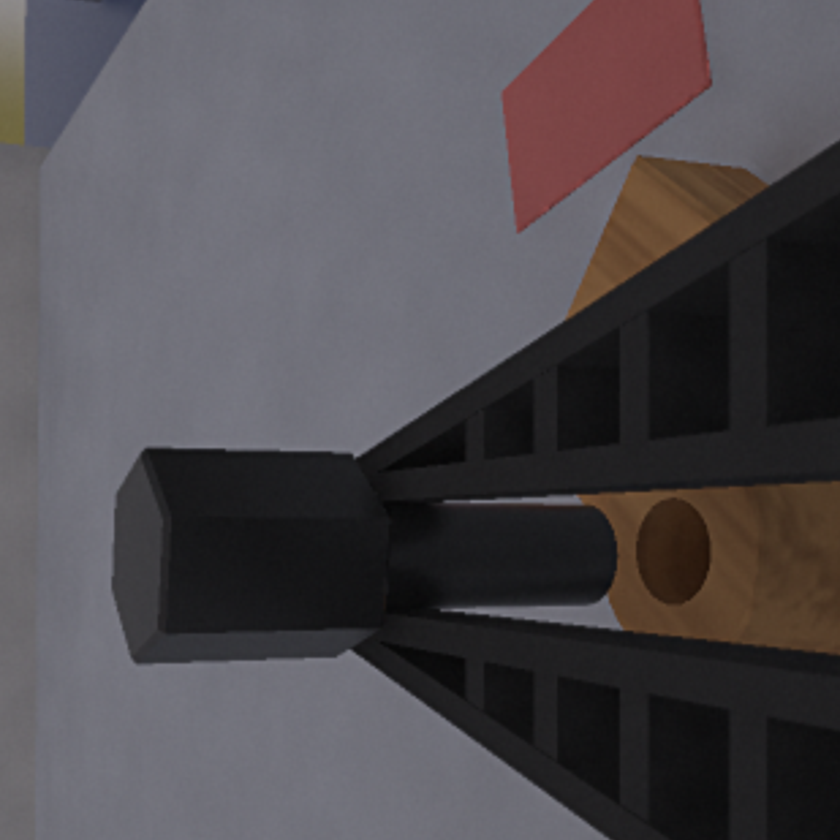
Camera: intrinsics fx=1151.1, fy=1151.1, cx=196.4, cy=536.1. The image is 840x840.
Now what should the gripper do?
It's lined up and straight, so push it straight in.
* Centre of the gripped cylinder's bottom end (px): [584, 554]
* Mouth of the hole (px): [671, 551]
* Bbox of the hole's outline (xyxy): [636, 497, 711, 605]
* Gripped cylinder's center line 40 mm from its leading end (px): [169, 557]
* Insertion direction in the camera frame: [0.95, 0.00, 0.30]
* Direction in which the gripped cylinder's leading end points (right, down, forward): [0.95, 0.00, 0.31]
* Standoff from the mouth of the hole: 9.9 mm
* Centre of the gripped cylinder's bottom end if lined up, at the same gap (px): [583, 551]
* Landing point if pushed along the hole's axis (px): [672, 554]
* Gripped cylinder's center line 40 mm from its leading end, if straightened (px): [168, 556]
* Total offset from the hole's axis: 0.3 mm
